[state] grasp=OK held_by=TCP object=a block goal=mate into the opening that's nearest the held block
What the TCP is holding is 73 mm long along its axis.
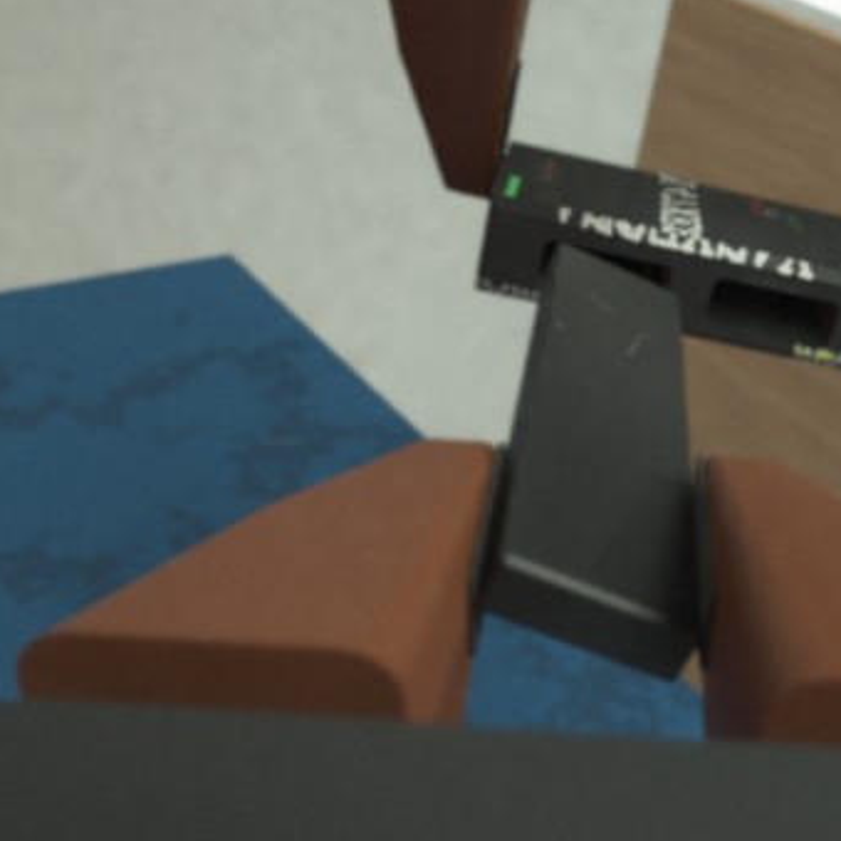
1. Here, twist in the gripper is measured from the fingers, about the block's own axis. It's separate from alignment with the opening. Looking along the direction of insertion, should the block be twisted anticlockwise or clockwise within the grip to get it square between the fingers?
anticlockwise
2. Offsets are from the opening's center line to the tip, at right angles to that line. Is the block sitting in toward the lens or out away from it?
in
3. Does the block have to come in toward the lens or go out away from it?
out
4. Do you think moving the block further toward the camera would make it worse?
Yes
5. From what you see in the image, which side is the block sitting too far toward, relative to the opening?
The right
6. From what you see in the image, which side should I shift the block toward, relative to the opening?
The left
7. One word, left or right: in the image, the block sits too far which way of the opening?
right
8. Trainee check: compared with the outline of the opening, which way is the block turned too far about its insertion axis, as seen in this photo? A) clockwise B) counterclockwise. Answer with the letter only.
A
